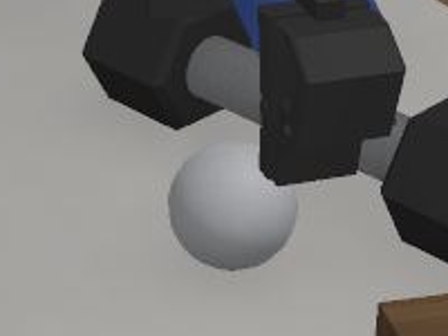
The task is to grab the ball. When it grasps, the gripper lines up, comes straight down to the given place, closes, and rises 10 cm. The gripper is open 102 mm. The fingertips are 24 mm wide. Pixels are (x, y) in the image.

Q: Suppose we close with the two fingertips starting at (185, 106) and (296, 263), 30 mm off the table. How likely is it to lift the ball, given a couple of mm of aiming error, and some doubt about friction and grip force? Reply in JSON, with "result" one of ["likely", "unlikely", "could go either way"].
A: {"result": "could go either way"}
